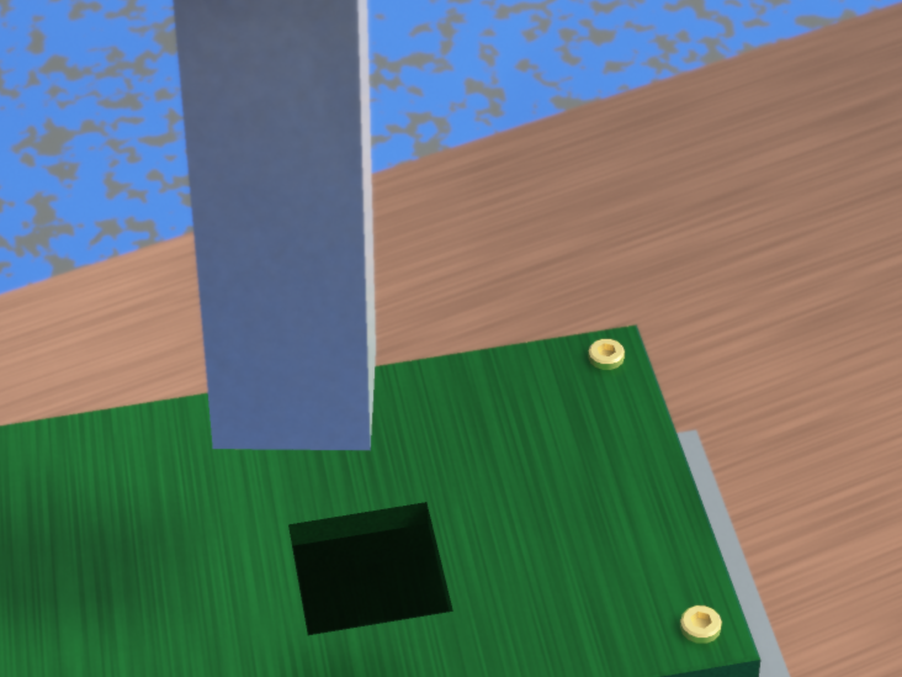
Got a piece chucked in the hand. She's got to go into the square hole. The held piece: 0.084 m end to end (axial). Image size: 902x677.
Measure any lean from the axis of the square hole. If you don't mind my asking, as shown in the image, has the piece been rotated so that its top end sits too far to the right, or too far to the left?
Its top end sits 3° too far to the right.
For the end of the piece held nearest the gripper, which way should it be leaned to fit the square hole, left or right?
left
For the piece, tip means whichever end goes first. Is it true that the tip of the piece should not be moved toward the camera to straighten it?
Yes
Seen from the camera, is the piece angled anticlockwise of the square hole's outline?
No
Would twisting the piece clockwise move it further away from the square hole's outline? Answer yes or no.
Yes
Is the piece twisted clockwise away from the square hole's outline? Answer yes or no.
Yes
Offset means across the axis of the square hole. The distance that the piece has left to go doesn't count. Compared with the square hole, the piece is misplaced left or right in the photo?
Left
